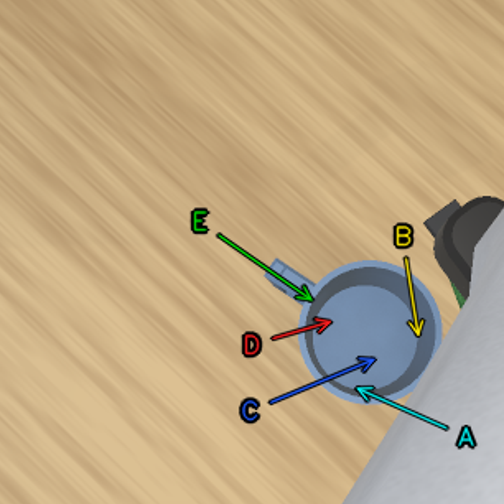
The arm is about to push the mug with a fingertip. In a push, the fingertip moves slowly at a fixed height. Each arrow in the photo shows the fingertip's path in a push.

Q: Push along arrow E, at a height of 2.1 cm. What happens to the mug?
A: It slides along with almost no turn.

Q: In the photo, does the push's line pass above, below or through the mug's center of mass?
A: Through it

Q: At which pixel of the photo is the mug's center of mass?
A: [358, 329]

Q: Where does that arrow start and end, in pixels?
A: From [218, 235] to [311, 299]
